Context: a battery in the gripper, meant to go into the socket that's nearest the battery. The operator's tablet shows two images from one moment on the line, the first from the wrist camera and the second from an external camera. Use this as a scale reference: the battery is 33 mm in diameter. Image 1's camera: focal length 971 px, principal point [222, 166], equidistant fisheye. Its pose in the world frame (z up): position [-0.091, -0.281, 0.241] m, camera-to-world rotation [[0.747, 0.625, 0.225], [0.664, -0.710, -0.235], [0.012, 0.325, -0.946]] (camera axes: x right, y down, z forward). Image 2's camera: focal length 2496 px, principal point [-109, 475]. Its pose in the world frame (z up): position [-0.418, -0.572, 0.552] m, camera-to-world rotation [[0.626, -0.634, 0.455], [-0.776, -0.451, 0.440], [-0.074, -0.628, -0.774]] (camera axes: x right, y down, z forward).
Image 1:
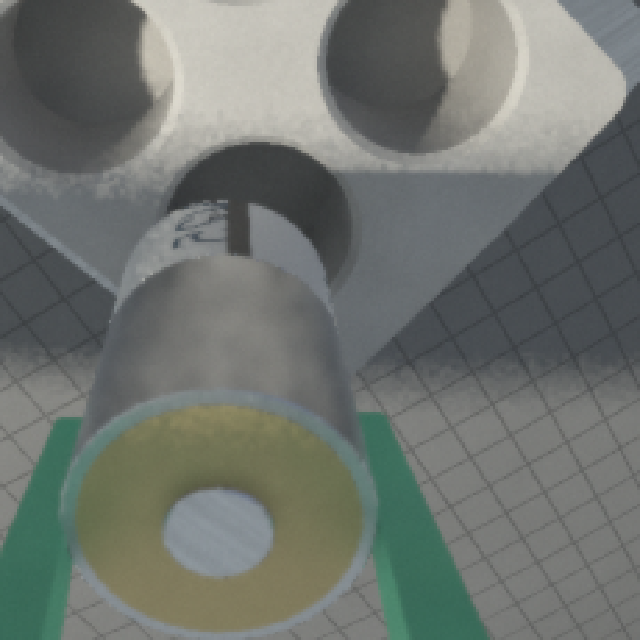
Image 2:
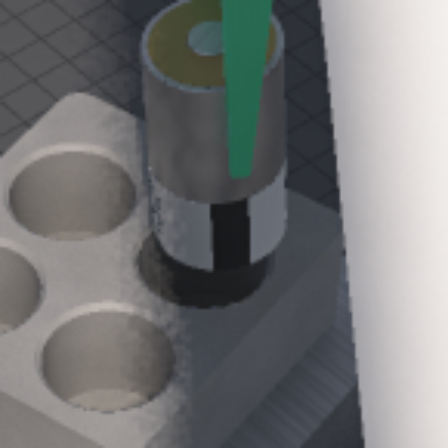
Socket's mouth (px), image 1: [258, 235]
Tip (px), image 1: [224, 298]
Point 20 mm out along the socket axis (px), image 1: [264, 285]
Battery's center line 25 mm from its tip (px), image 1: [222, 370]
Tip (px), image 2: [219, 222]
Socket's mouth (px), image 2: [203, 256]
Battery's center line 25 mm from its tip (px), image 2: [216, 151]
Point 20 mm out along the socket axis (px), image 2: [205, 200]
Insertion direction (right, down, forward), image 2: [0.07, 0.63, 0.77]
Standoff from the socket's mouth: 18 mm
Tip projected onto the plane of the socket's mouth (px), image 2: [217, 273]
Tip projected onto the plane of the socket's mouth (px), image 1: [223, 251]
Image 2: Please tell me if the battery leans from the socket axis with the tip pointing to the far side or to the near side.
Far side
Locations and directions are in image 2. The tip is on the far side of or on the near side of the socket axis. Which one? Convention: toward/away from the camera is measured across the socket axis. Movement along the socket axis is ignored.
Near side
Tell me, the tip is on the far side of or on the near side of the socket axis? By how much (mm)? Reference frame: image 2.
6 mm to the near side
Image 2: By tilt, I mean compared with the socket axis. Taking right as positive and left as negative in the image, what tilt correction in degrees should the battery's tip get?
-3°
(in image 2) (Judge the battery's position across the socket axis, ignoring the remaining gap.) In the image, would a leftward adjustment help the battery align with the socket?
Yes
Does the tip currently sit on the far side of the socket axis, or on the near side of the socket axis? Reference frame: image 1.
Far side
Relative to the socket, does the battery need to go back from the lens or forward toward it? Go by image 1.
Forward toward the lens, 2 mm.
